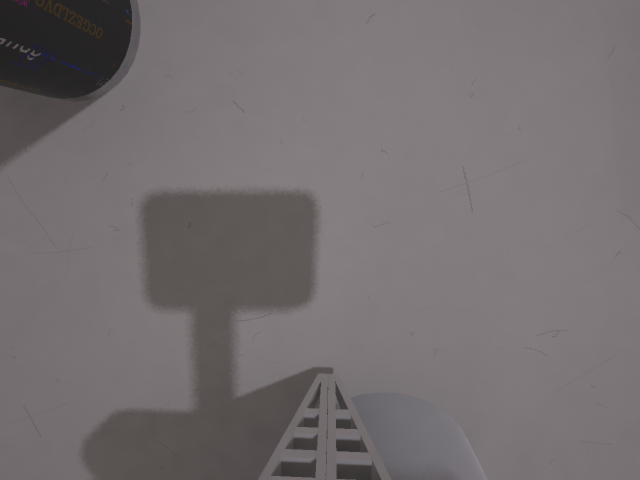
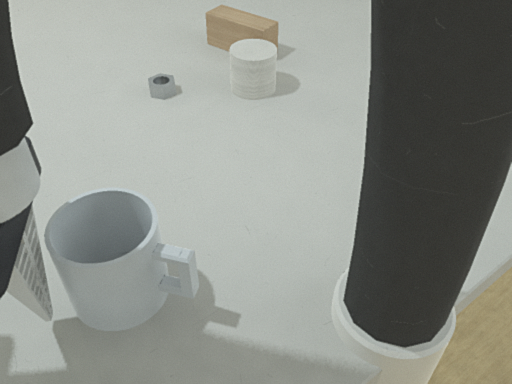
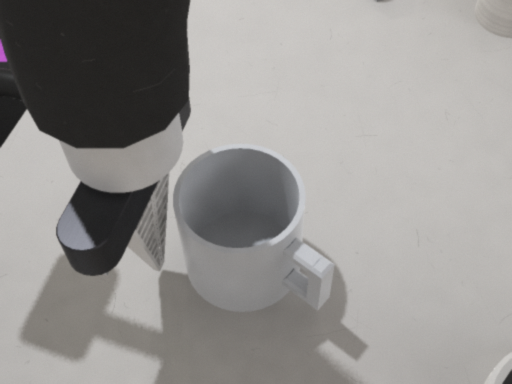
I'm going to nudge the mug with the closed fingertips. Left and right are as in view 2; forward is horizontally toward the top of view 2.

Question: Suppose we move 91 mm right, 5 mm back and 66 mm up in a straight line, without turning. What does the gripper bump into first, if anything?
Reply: The mug
